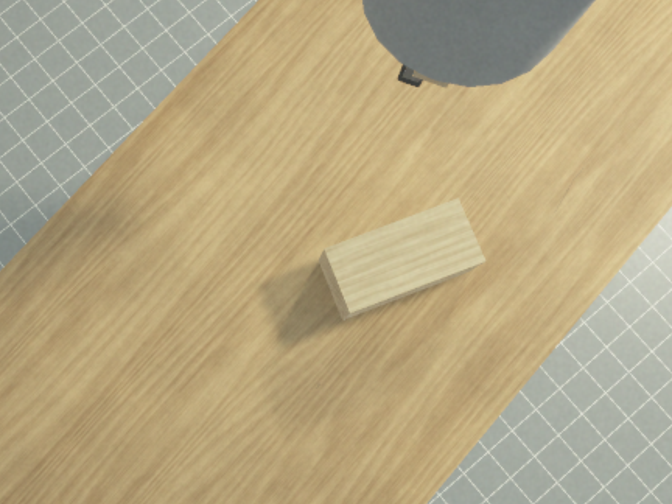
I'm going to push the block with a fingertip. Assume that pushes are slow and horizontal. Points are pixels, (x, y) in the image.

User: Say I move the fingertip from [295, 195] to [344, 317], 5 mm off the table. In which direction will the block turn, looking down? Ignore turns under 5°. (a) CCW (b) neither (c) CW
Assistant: a
